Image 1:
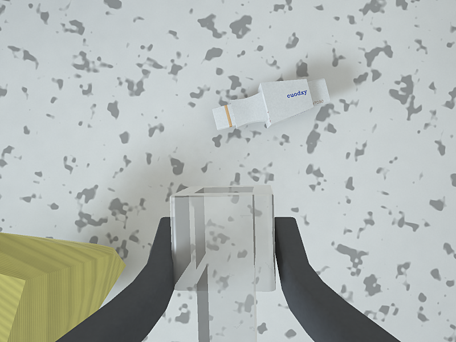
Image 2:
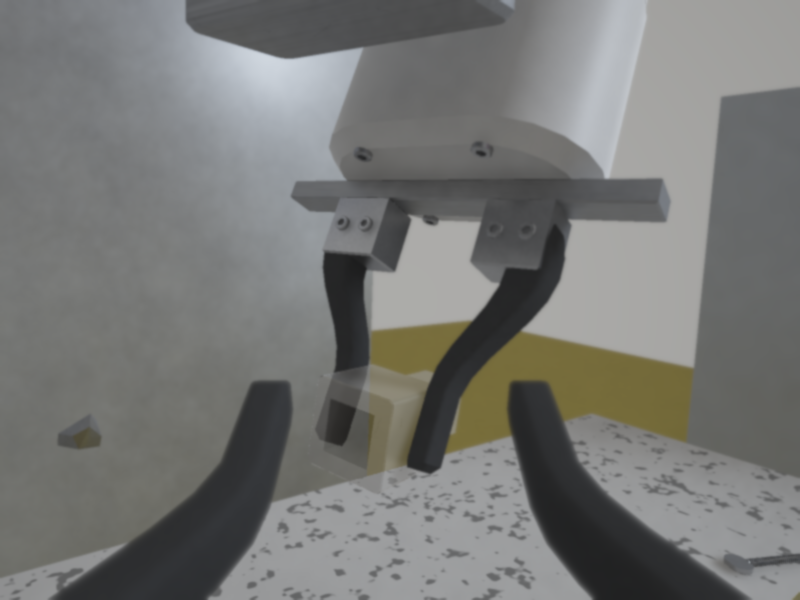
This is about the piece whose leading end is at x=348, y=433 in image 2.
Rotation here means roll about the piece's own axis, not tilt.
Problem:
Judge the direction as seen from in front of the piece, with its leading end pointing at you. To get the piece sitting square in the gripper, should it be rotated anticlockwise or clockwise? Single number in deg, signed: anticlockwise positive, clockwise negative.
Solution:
6
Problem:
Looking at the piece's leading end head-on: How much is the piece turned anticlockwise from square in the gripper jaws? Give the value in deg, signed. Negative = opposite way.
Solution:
-6
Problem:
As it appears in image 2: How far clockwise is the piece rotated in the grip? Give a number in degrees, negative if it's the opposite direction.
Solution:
6
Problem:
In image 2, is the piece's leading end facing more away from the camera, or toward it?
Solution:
Toward
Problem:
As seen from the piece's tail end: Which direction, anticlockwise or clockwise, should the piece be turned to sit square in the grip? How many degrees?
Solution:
Clockwise, 6°
